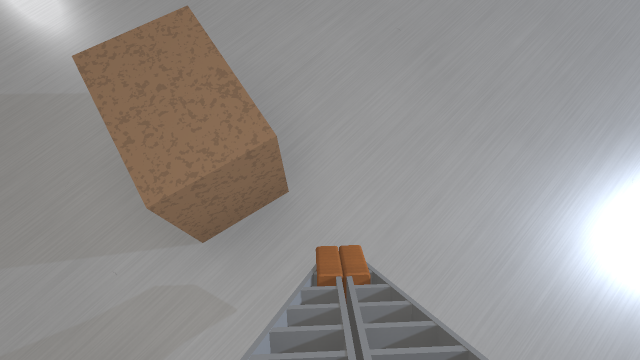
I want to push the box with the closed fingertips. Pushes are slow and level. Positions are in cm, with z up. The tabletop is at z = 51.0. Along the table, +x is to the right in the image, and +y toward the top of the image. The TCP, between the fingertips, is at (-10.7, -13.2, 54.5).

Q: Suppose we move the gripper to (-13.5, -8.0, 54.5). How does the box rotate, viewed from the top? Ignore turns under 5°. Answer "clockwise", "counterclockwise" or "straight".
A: counterclockwise
